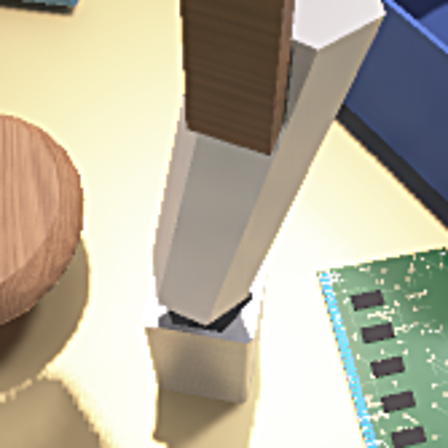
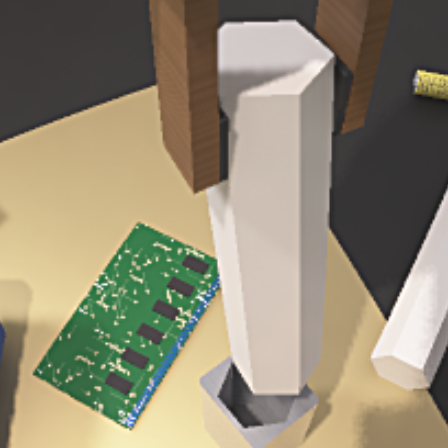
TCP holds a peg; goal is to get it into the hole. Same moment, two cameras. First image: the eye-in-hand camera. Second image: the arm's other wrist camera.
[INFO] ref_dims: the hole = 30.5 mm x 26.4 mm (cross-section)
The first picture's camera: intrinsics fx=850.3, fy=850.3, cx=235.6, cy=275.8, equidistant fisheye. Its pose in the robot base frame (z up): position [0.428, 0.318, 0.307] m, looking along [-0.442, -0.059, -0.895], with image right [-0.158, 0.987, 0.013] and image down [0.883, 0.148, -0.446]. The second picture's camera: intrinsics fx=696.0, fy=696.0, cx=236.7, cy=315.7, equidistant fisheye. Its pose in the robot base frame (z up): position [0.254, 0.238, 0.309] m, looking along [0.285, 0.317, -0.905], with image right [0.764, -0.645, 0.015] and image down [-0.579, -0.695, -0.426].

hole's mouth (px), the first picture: (206, 289)
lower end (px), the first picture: (199, 276)
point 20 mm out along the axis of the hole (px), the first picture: (204, 259)
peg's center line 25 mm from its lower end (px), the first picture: (211, 238)
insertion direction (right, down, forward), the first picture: [-0.01, 0.45, 0.89]
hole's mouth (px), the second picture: (258, 390)
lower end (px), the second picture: (276, 359)
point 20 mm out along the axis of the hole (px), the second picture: (261, 371)
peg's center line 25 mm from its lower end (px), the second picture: (274, 319)
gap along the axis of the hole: 21.5 mm
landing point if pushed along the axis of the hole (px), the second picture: (272, 381)
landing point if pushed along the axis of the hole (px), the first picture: (200, 307)

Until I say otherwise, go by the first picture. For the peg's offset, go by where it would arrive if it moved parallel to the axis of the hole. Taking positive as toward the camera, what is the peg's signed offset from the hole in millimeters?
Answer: +6.0 mm

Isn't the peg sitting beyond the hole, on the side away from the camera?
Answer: No

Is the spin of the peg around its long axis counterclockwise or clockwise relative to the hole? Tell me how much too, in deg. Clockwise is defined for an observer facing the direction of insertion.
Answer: clockwise, 10°

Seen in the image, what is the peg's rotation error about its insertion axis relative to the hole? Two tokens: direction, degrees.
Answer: clockwise 10

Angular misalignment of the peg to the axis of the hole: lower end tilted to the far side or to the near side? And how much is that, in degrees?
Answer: far side, 3°

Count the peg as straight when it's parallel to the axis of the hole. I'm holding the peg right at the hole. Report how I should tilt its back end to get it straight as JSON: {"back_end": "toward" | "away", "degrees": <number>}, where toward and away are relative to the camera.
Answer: {"back_end": "away", "degrees": 3}

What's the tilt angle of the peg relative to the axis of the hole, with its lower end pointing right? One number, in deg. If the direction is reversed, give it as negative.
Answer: -9

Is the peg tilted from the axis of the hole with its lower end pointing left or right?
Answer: left

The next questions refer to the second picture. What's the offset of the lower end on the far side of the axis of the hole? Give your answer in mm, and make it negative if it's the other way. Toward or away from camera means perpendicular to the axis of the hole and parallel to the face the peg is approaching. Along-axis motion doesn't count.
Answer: +4.4

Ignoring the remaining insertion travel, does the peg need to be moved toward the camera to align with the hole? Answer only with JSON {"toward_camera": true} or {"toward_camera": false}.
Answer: {"toward_camera": true}

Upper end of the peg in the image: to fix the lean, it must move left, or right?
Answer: right

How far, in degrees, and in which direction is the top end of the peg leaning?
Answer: 6° to the left

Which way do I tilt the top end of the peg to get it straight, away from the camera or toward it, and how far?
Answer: Toward the camera, 7 degrees

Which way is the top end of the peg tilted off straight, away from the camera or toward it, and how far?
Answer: Away from the camera, 7 degrees
